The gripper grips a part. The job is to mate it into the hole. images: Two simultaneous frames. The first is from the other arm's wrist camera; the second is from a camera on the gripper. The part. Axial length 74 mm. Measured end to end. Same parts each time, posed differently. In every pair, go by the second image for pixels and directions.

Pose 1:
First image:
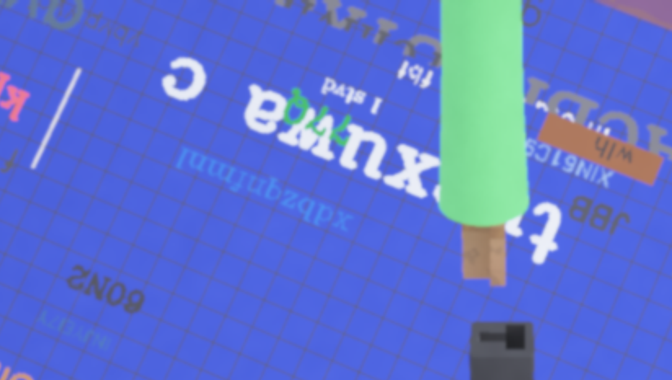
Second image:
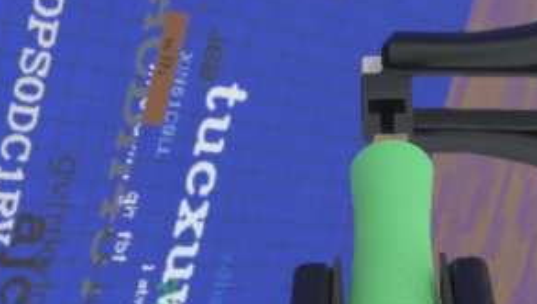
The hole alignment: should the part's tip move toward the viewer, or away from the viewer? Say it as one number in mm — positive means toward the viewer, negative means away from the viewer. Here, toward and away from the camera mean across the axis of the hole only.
2.6
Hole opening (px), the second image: (387, 116)
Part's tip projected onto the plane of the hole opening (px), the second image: (390, 129)
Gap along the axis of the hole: 11.1 mm

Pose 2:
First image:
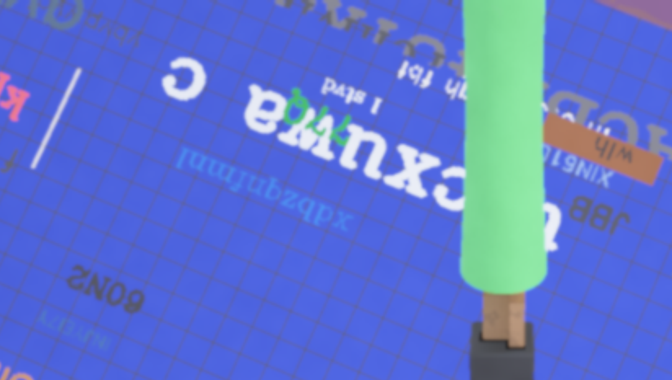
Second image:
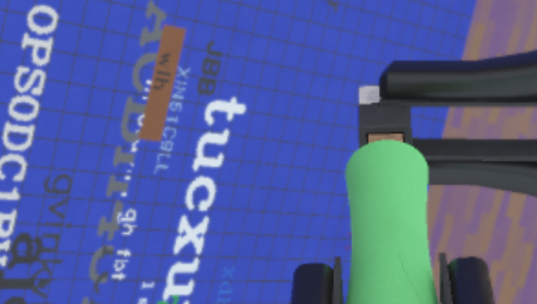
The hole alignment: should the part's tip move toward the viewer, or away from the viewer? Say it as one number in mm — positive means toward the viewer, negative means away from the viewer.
-0.2
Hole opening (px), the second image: (385, 150)
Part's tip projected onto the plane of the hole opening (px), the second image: (385, 149)
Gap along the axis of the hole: 0.2 mm

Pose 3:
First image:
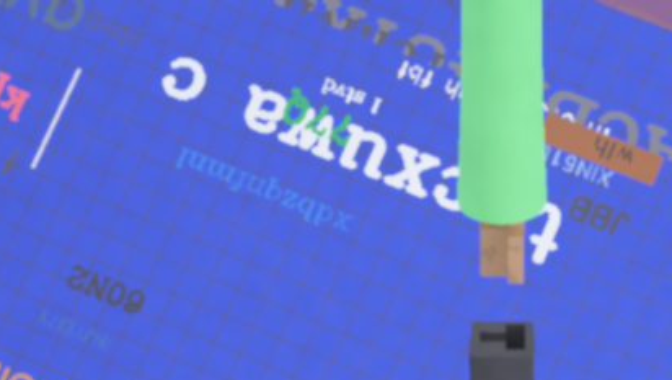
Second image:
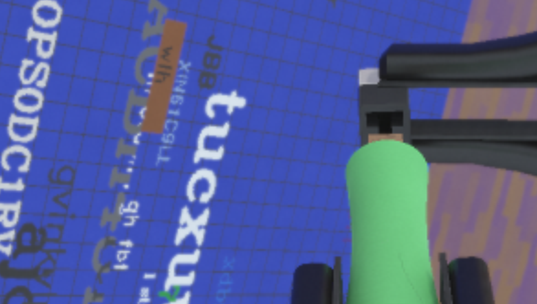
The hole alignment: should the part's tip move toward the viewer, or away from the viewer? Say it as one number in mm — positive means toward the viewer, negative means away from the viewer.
0.0
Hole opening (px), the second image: (385, 129)
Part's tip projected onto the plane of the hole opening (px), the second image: (385, 129)
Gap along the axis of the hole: 11.2 mm

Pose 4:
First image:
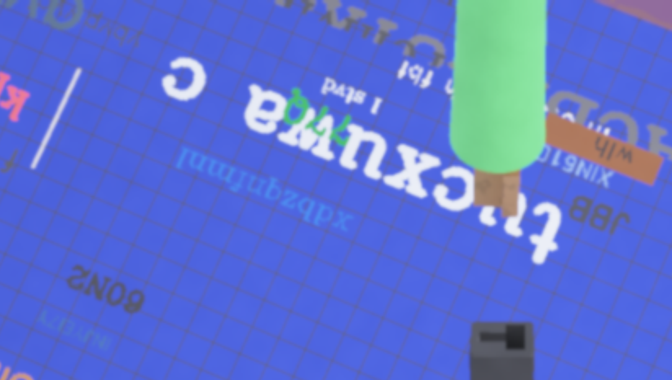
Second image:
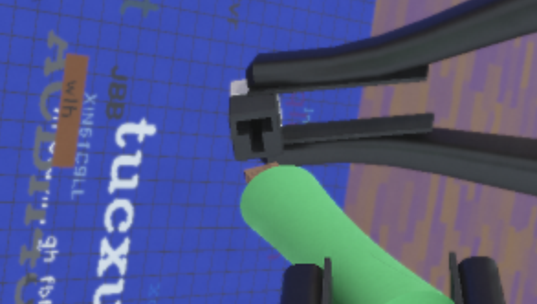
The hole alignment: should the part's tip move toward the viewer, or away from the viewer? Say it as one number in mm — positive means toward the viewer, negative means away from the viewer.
0.7
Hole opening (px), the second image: (255, 135)
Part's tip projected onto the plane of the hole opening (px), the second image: (262, 139)
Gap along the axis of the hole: 23.3 mm

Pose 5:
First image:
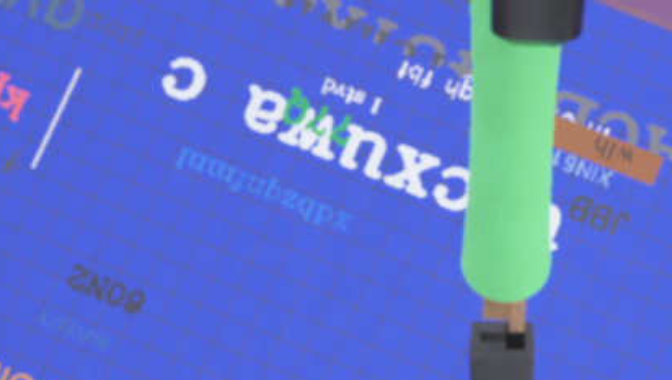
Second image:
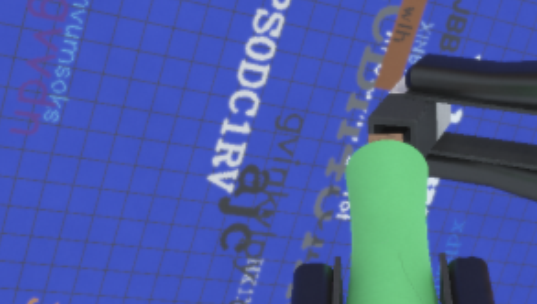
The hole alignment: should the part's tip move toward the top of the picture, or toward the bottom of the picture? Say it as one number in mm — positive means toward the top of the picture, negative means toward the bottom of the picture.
-0.2
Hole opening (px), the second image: (392, 143)
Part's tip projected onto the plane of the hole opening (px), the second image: (391, 142)
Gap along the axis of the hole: 3.7 mm

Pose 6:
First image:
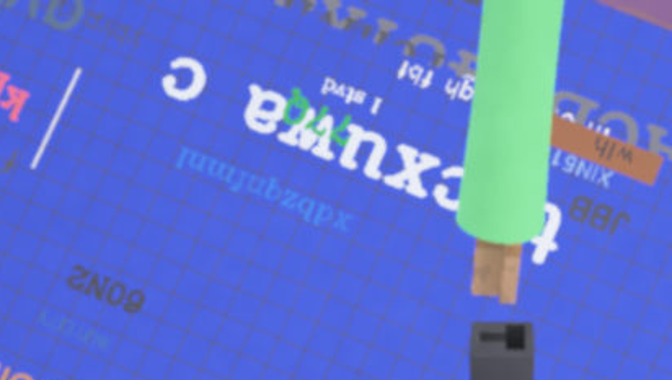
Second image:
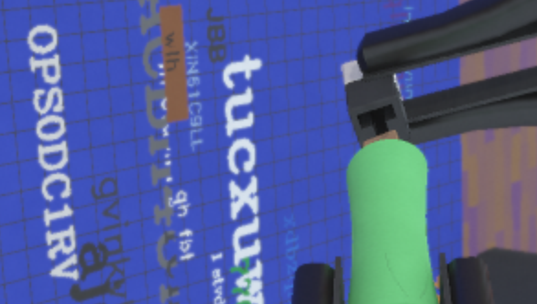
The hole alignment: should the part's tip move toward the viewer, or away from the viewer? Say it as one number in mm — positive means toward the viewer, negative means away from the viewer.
1.4
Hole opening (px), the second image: (379, 125)
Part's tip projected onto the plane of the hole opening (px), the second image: (382, 131)
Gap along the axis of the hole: 7.8 mm
